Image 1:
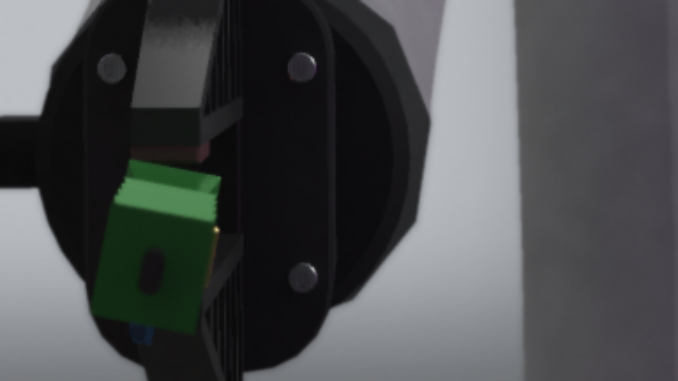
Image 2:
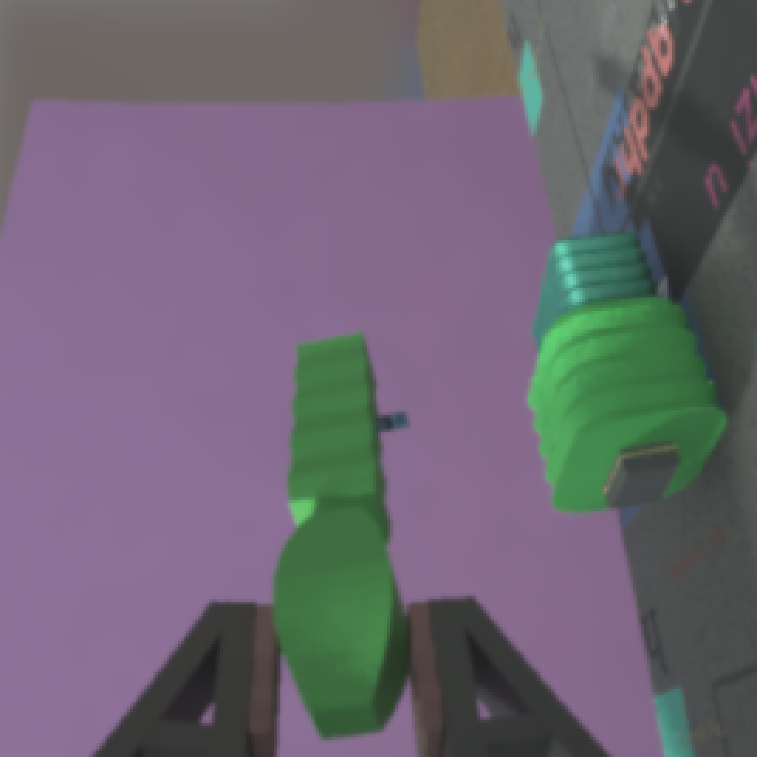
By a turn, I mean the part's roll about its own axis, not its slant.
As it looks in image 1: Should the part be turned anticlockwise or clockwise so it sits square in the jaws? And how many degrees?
11° anticlockwise
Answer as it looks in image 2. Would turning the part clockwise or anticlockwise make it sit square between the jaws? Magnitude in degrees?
11° clockwise
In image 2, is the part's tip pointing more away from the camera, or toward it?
away
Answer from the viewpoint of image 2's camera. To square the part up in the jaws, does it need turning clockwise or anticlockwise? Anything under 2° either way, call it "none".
clockwise
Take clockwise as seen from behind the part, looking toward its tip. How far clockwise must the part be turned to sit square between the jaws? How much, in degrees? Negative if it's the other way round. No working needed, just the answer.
11
